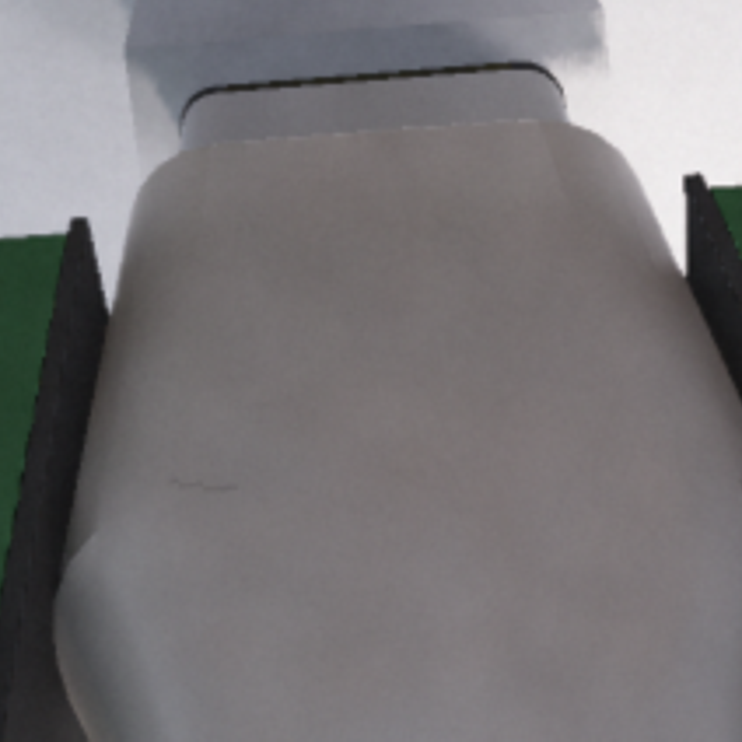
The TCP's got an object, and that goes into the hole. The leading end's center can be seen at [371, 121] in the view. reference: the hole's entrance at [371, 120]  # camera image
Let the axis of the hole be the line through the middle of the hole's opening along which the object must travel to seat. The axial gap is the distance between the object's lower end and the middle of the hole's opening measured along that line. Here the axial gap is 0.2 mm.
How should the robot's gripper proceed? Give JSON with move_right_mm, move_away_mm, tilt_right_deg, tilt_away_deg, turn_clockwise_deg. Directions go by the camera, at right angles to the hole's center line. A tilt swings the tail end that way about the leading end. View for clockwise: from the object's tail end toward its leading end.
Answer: {"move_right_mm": 0.0, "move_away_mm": 0.1, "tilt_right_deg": 0, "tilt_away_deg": 0, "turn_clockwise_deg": 0}
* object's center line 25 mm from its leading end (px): [432, 637]
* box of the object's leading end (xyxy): [179, 63, 566, 177]
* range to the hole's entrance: 7.1 cm
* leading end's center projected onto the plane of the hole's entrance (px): [370, 119]
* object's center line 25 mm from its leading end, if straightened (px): [434, 639]
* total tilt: 0°
